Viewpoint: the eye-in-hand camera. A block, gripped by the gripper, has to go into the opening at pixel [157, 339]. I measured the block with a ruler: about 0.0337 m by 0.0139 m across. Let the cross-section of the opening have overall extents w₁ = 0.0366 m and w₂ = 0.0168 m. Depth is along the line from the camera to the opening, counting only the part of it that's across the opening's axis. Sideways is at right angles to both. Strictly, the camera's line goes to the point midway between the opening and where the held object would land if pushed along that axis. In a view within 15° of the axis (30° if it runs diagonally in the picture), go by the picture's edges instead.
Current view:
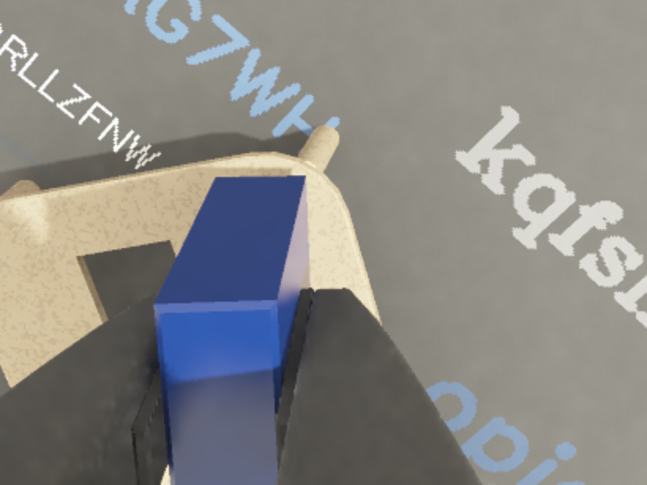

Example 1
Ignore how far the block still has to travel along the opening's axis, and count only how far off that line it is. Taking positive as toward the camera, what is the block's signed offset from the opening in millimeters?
+26.7 mm
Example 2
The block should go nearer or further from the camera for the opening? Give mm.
Further, 26.7 mm.
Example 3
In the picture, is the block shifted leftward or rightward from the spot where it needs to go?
It's shifted rightward.
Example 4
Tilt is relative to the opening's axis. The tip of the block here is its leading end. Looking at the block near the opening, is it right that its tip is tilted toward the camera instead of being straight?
No
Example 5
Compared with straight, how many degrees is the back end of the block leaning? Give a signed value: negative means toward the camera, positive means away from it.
-8°
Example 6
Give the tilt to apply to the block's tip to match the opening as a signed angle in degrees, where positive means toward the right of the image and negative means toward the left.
+5°
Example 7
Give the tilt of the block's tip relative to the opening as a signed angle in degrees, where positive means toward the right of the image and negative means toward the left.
-5°
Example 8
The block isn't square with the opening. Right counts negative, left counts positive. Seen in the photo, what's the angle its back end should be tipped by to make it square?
5°
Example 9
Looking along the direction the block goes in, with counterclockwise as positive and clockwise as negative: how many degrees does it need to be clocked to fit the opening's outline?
13°
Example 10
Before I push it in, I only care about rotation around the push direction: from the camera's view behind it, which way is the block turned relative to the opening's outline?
Clockwise
